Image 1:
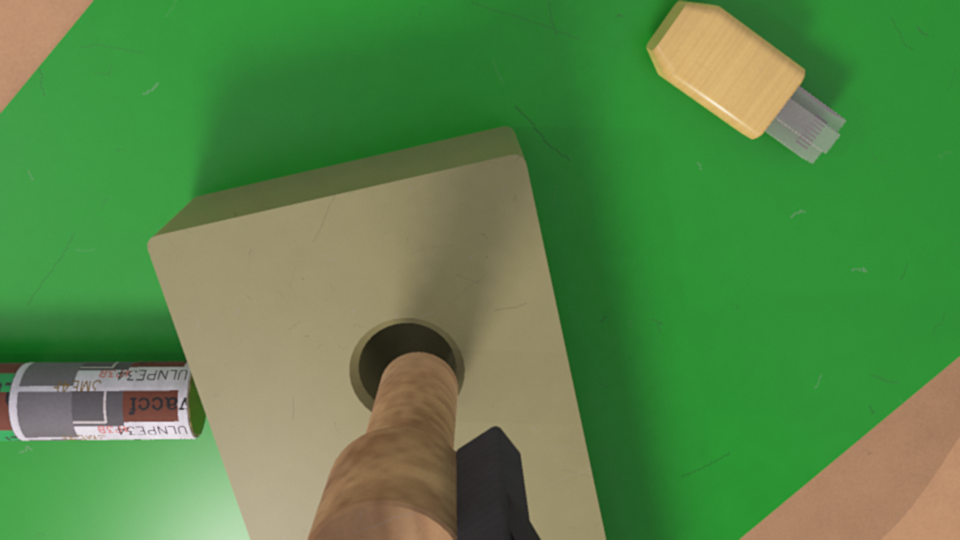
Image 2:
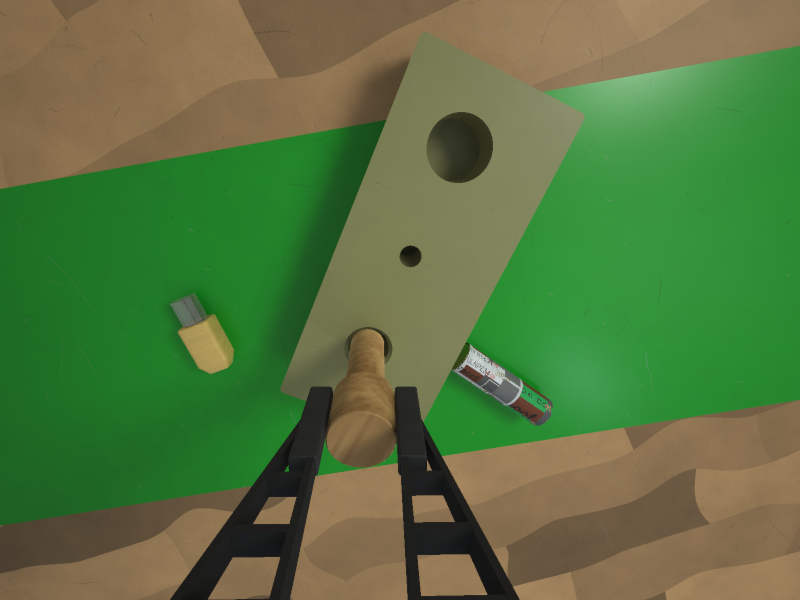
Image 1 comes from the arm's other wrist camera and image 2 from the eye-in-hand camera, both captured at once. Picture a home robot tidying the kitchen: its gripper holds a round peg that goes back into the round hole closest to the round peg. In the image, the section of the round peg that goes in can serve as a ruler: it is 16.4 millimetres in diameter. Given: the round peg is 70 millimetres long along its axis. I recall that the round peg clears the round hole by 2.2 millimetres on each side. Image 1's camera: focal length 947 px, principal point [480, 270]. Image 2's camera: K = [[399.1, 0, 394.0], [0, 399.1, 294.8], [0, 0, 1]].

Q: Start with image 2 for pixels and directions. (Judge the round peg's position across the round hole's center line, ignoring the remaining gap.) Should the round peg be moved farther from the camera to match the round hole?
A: Yes
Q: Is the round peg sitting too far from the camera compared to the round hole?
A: No
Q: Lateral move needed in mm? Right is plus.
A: 1 mm
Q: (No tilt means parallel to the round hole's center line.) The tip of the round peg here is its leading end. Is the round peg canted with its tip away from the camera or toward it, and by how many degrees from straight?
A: Tip toward the camera, 3°
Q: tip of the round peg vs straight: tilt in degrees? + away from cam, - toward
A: -3°
